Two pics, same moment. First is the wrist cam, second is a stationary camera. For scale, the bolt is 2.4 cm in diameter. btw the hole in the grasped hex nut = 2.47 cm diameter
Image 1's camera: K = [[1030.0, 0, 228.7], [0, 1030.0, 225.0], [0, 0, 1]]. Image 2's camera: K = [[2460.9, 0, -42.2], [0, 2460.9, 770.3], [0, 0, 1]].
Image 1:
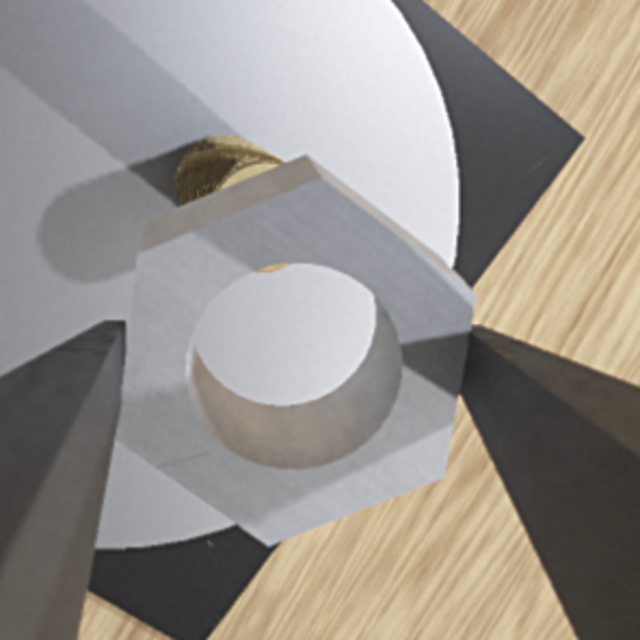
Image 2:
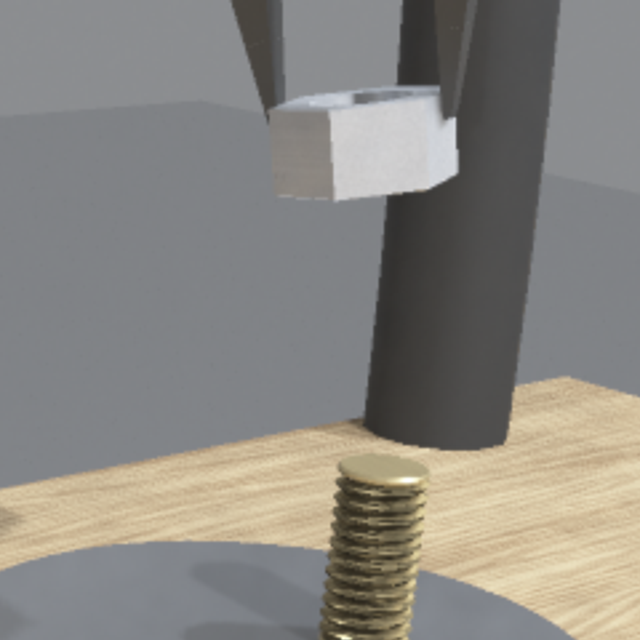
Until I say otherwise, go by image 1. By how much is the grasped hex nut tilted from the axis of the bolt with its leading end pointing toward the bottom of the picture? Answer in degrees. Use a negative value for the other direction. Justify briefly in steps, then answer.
Leading end at (283, 317)
20 mm back along its center line: (294, 367)
If it were straight, that would be at (324, 365)
The difference has a component of 0.5 px toward the bottom of the picture
At about 8.33 px/mm, that's 0.5 / 8.33 = 0.1 mm
Its rear end leans asin(0.1 / 20) = 0° that way
Answer: 0
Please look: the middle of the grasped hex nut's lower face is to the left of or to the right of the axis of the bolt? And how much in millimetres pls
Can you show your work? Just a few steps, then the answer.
Leading end at (283, 317), bolt at (264, 217)
Gap along the axis ≈ 68.1 mm
Pushed straight on, it lands at (201, 221)
Its miss has a component of 63.1 px to the left
Scale that way ≈ 4.95 px/mm
Offset = 63.1 / 4.95 = 12.7 mm
Answer: left, 12.7 mm
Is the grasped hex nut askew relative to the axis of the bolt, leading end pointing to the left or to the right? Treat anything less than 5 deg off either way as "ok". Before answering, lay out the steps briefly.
Leading end at (283, 317)
20 mm back along its center line: (294, 367)
If it were straight, that would be at (324, 365)
The difference has a component of 29.2 px to the left
At about 8.47 px/mm, that's 29.2 / 8.47 = 3.4 mm
Its rear end leans asin(3.4 / 20) = 10° that way, so its leading end points to the right
Answer: right
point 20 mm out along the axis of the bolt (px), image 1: (288, 238)
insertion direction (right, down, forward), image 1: [-0.19, -0.19, 0.96]
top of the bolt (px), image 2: (384, 466)
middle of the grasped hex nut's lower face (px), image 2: (365, 185)
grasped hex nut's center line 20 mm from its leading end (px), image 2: (361, 100)
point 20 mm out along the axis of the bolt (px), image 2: (394, 388)
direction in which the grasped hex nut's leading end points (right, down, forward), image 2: [0.11, 0.93, 0.35]
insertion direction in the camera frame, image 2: [-0.05, 0.91, 0.40]
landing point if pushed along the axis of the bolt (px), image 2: (334, 459)
